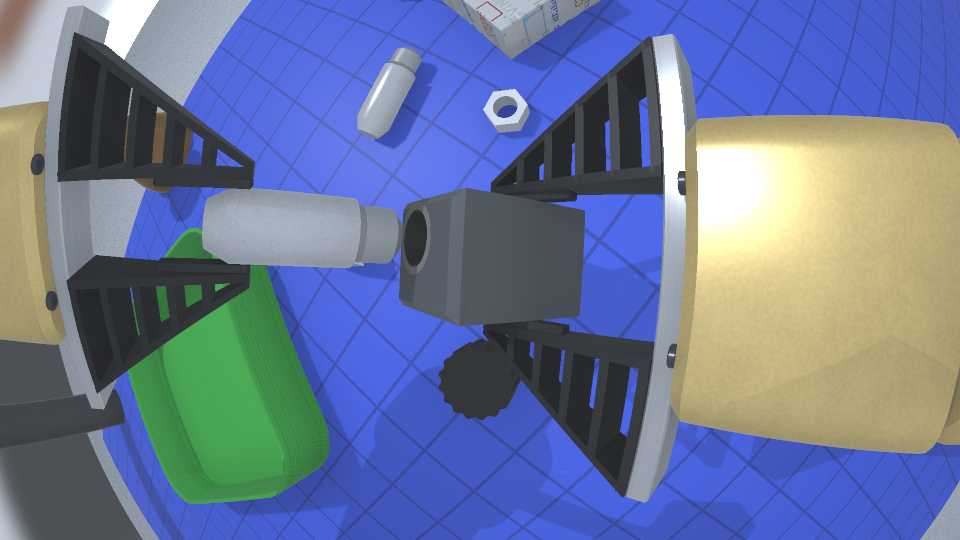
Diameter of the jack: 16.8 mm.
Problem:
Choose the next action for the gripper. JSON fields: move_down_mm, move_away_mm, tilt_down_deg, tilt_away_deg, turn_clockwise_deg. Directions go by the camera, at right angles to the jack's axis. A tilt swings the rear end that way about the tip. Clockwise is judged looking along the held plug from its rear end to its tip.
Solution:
{"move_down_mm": 0.0, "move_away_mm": -4.8, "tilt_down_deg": 1, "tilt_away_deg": 3, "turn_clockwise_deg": 0}

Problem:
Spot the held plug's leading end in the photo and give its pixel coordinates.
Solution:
(394, 236)

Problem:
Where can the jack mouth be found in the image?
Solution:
(414, 238)

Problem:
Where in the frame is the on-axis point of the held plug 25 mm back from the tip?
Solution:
(312, 230)

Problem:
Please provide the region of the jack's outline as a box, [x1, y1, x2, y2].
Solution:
[404, 209, 427, 266]

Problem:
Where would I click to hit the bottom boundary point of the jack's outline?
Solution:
(412, 266)

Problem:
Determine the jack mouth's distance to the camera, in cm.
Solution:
10.7 cm

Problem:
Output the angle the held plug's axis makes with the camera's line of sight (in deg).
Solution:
67°

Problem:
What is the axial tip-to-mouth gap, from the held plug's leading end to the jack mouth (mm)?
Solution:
4.5 mm

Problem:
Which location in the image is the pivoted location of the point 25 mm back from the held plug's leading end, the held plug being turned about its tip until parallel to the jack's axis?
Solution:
(311, 231)

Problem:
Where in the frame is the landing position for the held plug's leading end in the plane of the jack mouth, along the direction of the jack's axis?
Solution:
(408, 237)
